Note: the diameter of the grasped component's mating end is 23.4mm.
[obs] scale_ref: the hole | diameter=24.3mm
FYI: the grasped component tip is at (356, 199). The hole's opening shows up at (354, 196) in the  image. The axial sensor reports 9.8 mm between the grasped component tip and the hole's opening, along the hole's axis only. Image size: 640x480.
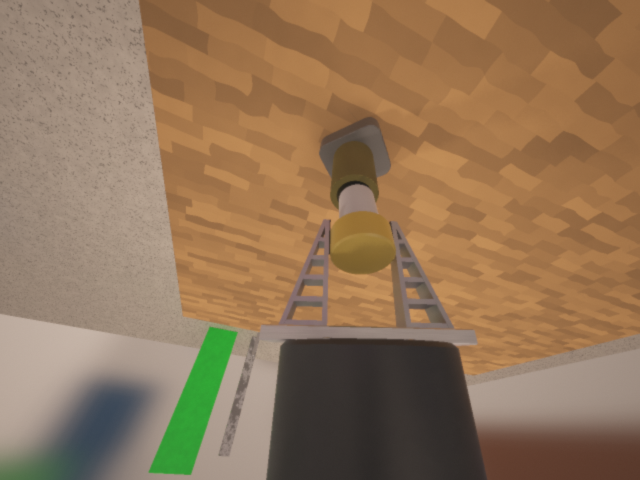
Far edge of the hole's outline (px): (354, 209)
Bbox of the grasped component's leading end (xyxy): [339, 184, 373, 212]
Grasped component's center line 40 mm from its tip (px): (361, 246)
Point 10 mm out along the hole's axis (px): (354, 205)
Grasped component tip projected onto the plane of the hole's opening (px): (356, 190)

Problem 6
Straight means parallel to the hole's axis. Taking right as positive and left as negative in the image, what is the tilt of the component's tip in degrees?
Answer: -2.5°

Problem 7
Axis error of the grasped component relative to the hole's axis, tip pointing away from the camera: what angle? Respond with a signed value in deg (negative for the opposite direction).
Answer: -0.5

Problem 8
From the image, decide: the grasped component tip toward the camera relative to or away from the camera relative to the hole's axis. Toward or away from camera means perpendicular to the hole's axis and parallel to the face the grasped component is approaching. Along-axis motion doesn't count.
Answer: Toward

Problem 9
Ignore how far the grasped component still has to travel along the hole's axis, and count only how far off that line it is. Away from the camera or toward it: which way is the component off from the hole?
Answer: toward
